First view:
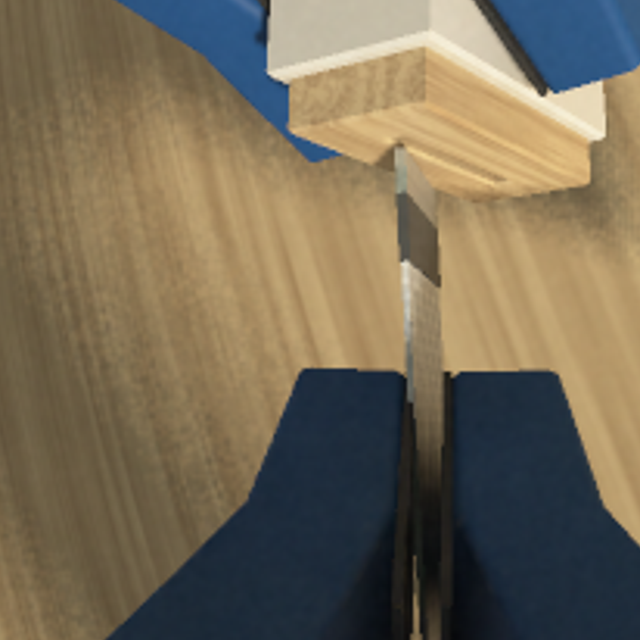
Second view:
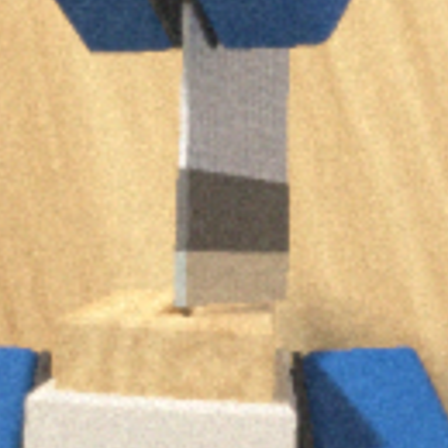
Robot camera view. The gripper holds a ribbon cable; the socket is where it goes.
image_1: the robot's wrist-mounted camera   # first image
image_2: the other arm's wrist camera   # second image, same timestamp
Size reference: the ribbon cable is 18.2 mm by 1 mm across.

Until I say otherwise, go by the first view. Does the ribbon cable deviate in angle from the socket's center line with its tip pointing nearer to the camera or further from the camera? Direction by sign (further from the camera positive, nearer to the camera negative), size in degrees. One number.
-0.9
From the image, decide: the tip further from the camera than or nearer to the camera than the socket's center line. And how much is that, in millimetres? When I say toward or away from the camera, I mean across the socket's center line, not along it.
Further, 1.9 mm
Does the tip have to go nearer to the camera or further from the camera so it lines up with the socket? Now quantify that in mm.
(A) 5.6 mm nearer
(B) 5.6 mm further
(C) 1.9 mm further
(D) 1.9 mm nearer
D
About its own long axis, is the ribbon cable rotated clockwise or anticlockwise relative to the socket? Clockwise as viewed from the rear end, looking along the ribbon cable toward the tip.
Clockwise
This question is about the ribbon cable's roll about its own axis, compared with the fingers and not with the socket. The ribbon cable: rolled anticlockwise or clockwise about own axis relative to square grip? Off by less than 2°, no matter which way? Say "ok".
Anticlockwise
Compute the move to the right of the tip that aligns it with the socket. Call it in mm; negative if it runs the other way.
3.5
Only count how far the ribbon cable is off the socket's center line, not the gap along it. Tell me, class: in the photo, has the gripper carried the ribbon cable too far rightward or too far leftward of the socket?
It has carried it too far leftward.
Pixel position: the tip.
[417, 172]
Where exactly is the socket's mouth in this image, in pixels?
[453, 163]
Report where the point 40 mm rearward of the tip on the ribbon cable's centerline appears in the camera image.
[438, 596]
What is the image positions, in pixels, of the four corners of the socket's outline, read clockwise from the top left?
[386, 140], [404, 136], [511, 182], [494, 185]
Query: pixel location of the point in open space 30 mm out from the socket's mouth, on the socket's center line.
[459, 487]
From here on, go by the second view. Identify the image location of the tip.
[235, 303]
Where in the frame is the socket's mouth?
[184, 305]
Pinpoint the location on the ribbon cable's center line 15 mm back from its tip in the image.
[239, 113]
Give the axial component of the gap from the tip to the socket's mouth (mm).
0.4 mm
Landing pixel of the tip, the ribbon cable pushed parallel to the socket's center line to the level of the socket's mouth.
[235, 307]
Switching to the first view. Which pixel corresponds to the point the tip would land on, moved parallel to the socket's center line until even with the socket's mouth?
[417, 169]
